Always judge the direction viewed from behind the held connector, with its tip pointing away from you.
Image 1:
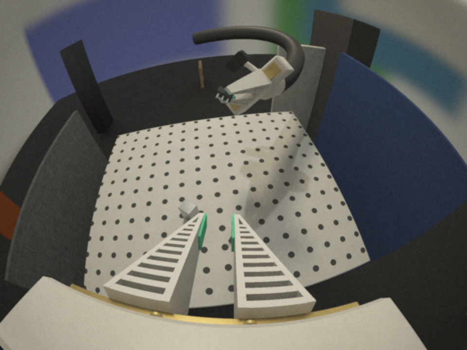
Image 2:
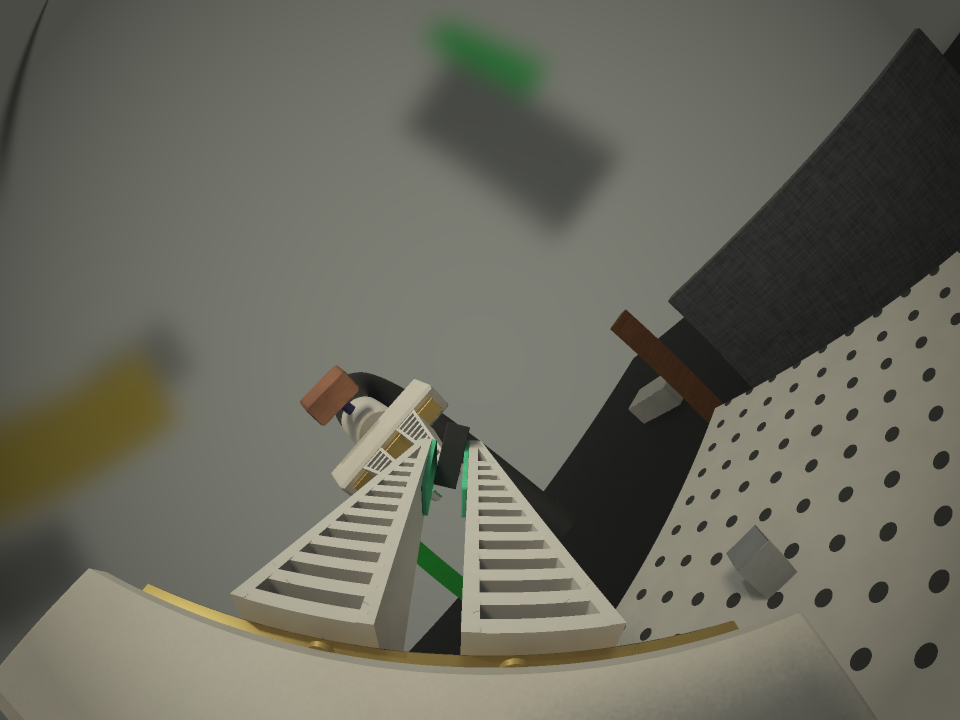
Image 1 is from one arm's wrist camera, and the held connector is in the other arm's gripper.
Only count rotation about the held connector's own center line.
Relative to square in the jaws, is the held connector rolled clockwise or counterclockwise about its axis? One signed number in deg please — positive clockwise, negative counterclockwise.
11
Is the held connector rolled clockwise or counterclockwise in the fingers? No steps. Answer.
clockwise
